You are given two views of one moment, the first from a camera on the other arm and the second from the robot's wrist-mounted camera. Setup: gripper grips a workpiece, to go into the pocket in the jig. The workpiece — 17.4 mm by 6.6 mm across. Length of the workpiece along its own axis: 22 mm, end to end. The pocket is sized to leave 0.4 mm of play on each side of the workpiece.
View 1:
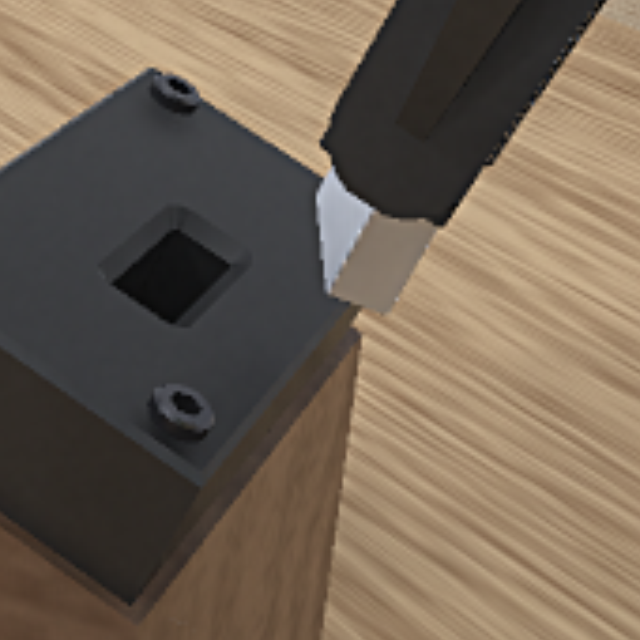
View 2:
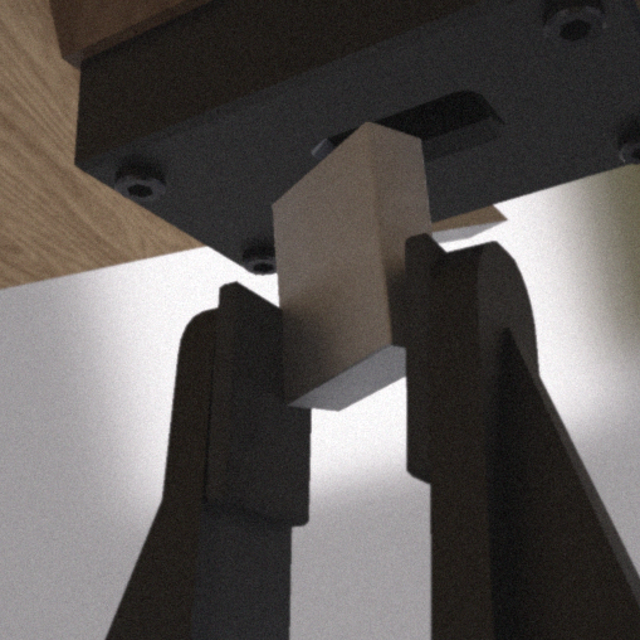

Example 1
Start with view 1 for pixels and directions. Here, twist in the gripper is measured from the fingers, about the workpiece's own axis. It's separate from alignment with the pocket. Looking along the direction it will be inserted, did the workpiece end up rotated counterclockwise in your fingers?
Yes
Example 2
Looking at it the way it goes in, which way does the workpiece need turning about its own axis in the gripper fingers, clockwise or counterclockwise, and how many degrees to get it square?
25° clockwise
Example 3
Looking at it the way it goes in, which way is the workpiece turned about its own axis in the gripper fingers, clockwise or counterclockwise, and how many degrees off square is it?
25° counterclockwise
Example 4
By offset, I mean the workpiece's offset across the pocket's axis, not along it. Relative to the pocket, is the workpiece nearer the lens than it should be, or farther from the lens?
Nearer
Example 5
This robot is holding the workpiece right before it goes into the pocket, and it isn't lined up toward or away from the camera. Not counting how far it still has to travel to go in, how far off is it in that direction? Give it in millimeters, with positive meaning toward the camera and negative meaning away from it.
+1.2 mm
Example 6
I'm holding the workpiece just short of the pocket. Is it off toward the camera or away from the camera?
It's off toward the camera.
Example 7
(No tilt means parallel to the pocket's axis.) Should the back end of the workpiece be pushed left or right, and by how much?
Right, 2°
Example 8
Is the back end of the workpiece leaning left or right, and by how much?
Left, 2°
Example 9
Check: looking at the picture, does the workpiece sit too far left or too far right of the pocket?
Too far right
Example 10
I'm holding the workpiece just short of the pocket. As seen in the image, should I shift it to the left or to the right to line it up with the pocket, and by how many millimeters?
To the left, 14.3 mm
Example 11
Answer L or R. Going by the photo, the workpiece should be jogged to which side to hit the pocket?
L
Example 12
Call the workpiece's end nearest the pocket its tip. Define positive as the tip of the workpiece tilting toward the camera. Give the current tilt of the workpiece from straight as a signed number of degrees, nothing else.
-2
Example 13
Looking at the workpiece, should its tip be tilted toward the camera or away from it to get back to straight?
toward
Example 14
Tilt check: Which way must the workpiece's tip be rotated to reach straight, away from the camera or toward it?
The tip must be rotated 2° toward the camera.
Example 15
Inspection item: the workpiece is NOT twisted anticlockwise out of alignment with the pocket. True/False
False
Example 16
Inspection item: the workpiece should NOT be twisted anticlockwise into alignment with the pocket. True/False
True
